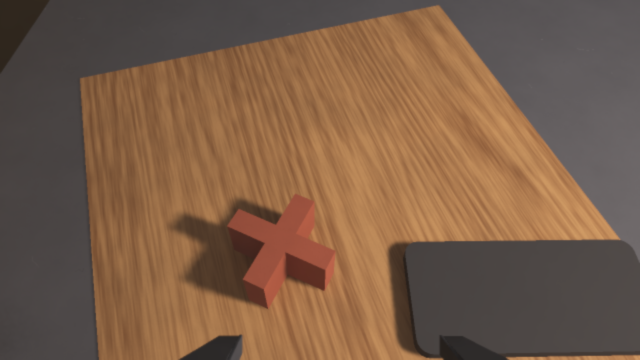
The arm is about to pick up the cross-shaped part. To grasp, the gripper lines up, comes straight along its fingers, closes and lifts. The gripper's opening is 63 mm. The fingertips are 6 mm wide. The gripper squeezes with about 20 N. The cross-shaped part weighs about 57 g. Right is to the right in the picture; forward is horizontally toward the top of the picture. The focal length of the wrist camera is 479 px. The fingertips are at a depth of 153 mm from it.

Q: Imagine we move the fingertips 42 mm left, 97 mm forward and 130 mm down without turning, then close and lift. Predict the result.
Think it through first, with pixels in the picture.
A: Open fingertips: (216, 251) and (311, 251)
Their height above the table: 22 mm
Way in: a finger hits the cross-shaped part at (312, 260).
Answer: A finger hits the cross-shaped part on the way in.
